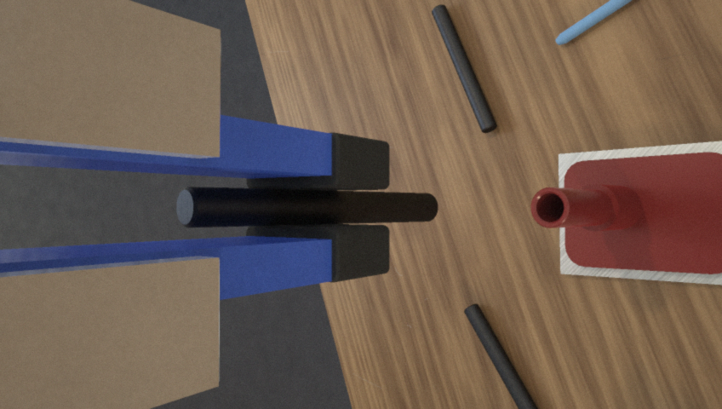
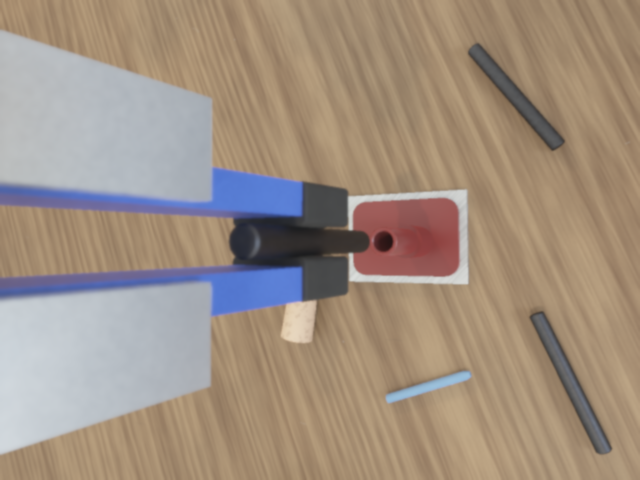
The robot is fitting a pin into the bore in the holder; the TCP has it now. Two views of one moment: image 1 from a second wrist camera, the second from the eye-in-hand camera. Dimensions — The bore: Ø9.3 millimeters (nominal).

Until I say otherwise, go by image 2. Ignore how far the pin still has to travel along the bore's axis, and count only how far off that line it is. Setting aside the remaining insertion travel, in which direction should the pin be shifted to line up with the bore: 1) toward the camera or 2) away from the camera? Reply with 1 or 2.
2
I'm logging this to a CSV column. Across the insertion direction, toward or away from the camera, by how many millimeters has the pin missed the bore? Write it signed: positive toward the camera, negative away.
9
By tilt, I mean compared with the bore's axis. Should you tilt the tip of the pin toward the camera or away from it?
toward
